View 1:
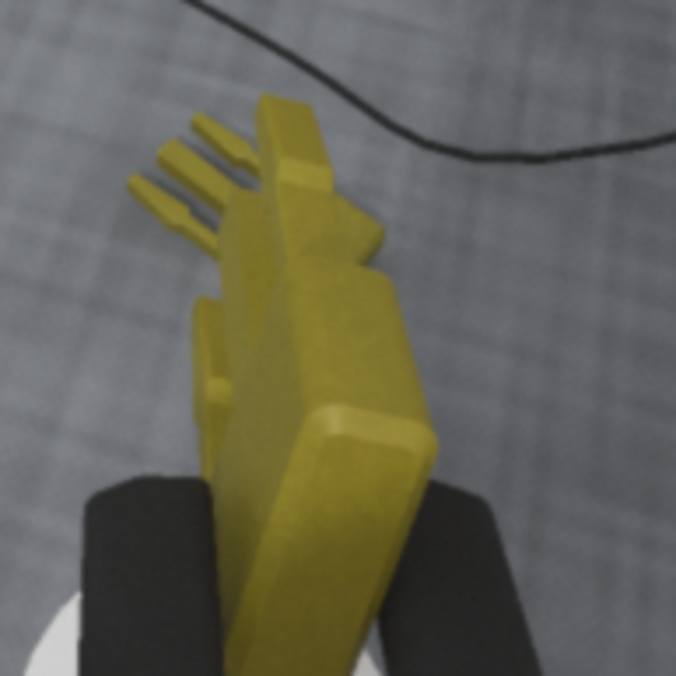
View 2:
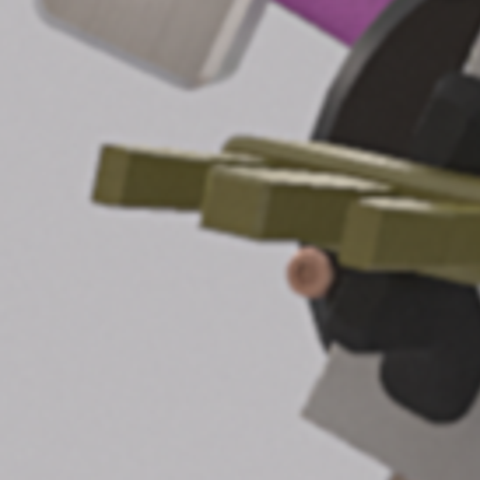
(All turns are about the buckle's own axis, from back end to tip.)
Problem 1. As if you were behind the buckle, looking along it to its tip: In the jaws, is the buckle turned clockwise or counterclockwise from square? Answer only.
Clockwise

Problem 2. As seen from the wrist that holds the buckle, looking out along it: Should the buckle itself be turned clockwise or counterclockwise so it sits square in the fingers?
Counterclockwise

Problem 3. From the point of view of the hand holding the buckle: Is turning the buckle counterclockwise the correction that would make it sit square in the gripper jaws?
Yes
